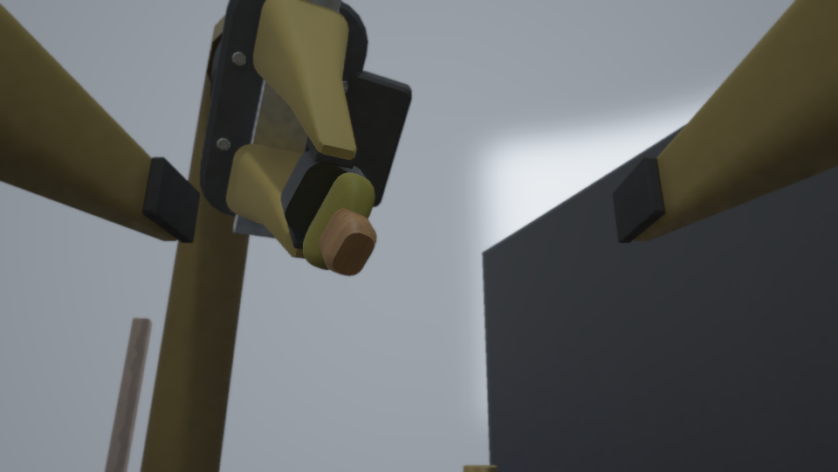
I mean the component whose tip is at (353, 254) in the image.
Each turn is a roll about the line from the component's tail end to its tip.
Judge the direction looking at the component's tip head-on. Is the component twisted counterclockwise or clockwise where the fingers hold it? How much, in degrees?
Clockwise, 14.4°

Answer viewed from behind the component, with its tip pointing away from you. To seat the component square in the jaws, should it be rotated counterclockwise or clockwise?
Clockwise

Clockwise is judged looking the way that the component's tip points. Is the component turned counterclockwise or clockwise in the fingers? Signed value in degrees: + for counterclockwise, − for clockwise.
+14.4

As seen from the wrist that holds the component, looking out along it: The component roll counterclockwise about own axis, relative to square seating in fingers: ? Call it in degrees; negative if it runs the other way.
+14.4
